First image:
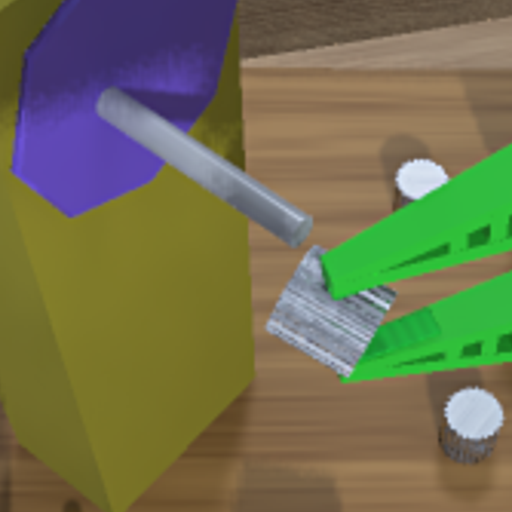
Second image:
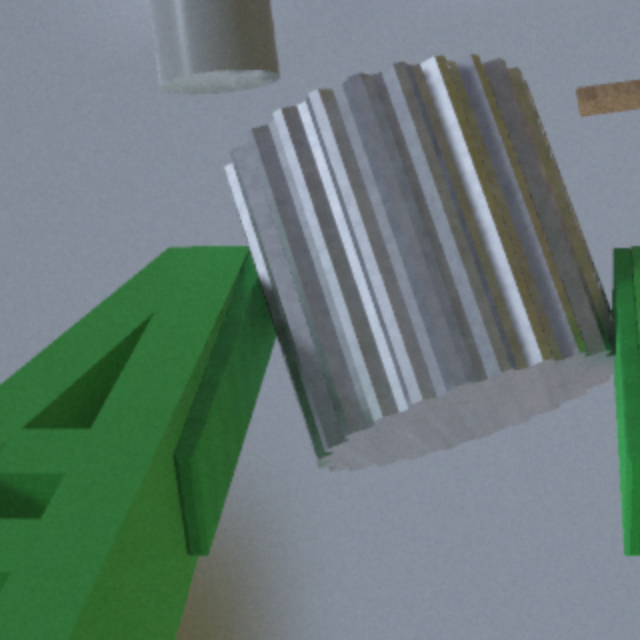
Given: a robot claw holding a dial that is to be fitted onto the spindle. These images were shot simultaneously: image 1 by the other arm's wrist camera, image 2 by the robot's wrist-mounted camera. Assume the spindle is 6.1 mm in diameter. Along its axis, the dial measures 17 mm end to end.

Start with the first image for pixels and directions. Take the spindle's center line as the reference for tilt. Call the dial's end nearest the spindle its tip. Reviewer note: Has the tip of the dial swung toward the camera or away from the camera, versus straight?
The tip has swung 16° toward the camera.
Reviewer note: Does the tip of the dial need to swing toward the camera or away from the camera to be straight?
The tip needs to swing 16° away from the camera.
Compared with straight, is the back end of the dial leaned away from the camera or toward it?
Away from the camera
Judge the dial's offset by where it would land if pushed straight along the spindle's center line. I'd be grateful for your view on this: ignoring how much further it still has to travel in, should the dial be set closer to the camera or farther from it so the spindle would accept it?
closer
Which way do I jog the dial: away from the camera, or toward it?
toward
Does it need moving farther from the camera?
No.
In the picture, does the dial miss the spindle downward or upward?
It misses downward in the picture.
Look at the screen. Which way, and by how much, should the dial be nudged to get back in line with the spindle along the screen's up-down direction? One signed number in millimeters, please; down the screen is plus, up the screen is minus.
-9.0 mm
